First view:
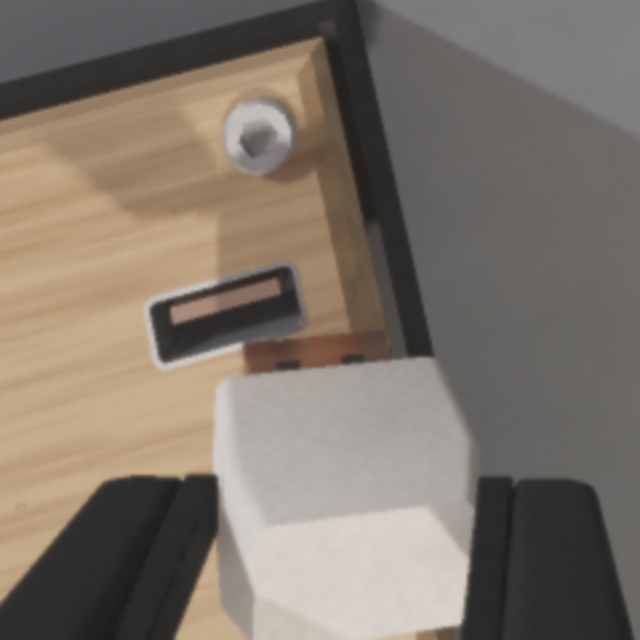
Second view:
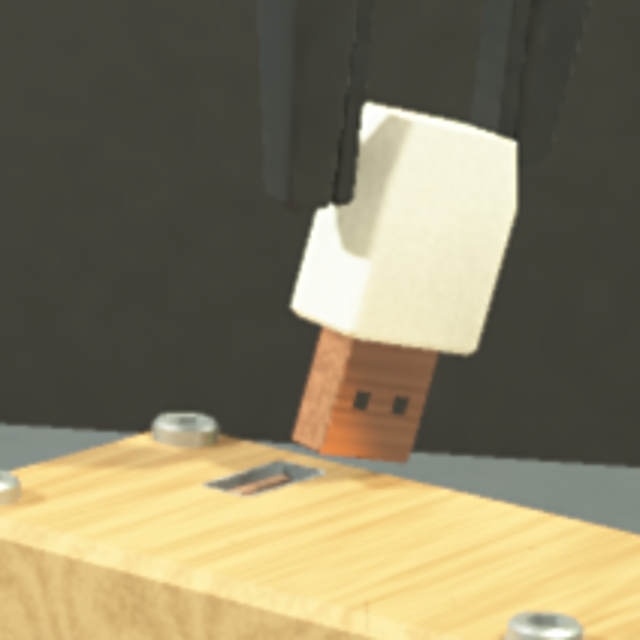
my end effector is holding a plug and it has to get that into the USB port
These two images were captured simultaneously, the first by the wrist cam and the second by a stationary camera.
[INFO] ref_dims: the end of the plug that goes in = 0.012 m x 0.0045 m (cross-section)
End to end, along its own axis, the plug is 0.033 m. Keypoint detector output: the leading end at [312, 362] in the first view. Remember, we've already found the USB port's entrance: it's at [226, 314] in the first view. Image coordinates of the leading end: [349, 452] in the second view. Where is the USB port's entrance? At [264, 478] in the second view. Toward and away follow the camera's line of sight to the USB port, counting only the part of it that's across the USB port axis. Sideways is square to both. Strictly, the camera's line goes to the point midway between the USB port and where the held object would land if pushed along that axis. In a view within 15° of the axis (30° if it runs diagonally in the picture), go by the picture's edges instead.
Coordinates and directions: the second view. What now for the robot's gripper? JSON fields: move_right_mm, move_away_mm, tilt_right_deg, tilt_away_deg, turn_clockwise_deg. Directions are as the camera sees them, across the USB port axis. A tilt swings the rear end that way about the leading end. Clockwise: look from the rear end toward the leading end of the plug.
{"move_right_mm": -8.1, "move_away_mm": -2.8, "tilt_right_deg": -12, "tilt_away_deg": -5, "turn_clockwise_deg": -14}
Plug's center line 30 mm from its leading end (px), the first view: [360, 553]
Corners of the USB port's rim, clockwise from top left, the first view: [147, 303], [291, 263], [303, 324], [160, 365]
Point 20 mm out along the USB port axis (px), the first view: [181, 402]
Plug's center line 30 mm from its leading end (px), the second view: [433, 151]
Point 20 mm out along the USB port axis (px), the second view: [276, 274]
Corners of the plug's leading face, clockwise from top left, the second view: [290, 440], [378, 450], [408, 464], [320, 454]
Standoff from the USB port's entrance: 0.002 m
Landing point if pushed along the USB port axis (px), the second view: [348, 476]
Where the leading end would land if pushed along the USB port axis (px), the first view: [315, 352]
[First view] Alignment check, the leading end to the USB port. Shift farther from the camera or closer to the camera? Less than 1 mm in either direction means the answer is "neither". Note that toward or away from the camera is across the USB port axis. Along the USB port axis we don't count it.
neither
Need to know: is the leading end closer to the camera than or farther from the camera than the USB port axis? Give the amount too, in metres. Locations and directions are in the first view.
0.000 m
